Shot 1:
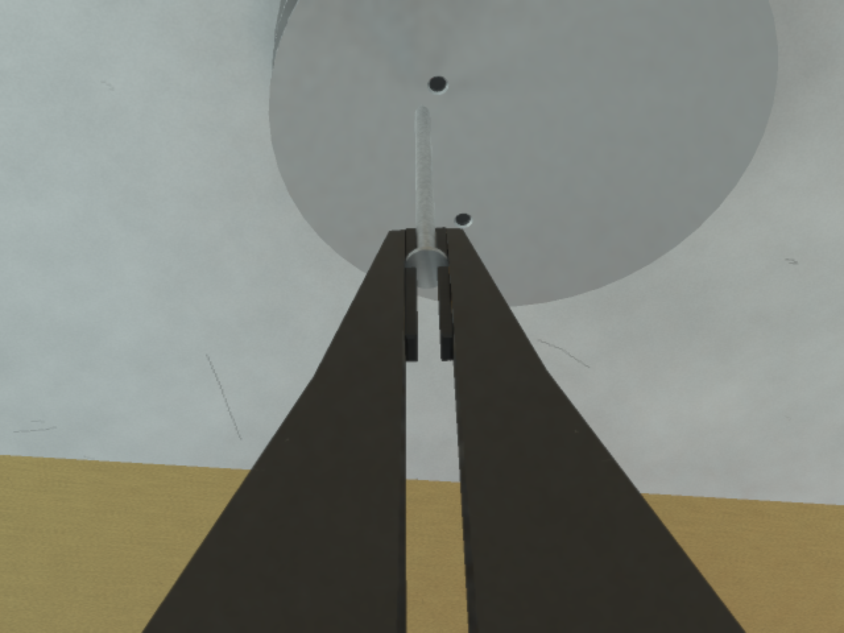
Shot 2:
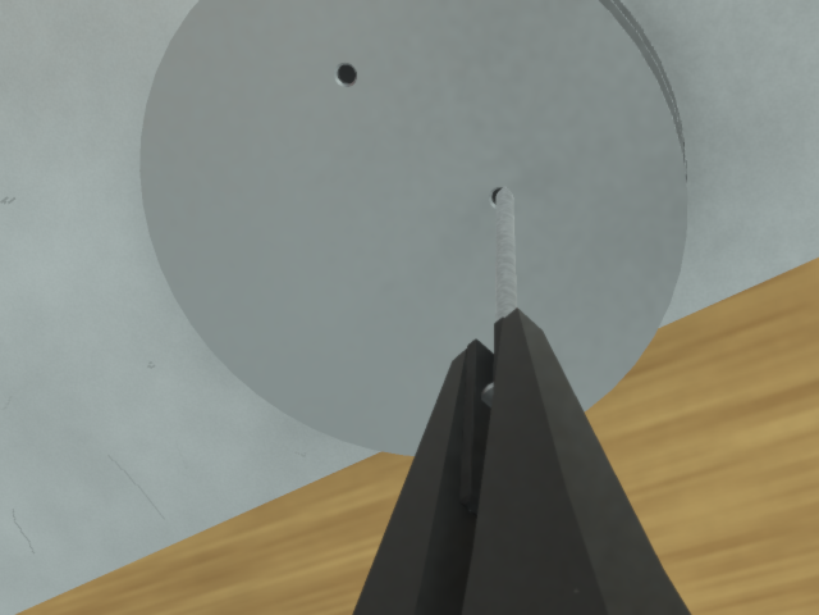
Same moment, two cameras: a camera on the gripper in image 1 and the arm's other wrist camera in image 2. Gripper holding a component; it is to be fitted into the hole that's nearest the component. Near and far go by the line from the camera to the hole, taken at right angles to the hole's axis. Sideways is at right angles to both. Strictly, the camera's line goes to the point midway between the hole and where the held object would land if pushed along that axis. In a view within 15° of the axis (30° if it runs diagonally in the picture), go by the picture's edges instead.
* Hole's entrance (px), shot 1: x=437, y=85
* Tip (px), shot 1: x=422, y=105
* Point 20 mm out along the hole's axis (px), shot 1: x=445, y=134
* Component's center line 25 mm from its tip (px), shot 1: x=423, y=150
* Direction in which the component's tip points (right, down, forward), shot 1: [-0.01, -0.55, 0.84]
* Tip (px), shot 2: x=504, y=187
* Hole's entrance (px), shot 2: x=500, y=198
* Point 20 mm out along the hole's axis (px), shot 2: x=483, y=231
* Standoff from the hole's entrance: 5.2 mm
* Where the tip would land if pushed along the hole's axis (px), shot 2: x=508, y=179
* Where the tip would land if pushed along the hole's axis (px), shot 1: x=420, y=93
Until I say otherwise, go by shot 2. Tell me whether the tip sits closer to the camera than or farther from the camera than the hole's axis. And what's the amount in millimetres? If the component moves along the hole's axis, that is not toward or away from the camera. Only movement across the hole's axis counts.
4.4 mm closer
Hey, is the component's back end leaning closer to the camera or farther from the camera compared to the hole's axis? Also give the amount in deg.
1 degree farther
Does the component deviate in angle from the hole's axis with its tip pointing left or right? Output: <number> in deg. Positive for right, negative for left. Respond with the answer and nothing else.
-11
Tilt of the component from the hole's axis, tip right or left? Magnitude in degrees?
11 degrees left
